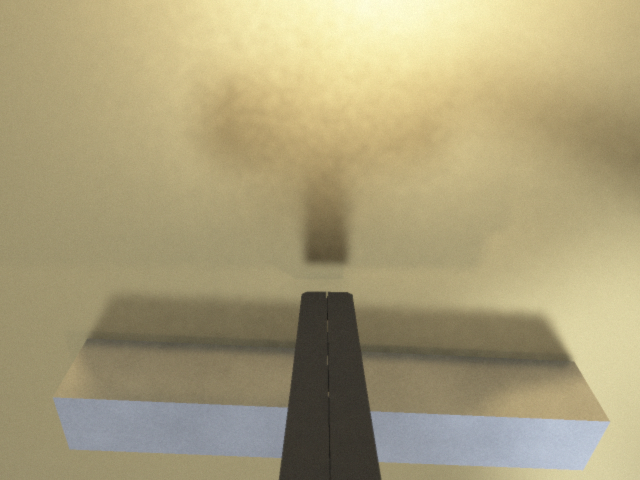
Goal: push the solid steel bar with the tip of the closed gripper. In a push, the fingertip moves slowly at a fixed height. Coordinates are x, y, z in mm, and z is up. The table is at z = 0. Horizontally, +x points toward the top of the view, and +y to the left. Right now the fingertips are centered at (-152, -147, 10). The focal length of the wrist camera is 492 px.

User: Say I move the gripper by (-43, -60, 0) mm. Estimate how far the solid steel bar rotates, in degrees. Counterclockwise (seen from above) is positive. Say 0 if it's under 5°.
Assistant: -9

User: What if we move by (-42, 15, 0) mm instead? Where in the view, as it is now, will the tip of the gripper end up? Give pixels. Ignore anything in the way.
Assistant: (277, 402)

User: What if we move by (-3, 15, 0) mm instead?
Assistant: (273, 307)

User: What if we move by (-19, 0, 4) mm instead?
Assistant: (326, 358)

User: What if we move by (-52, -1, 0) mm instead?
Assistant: (329, 423)
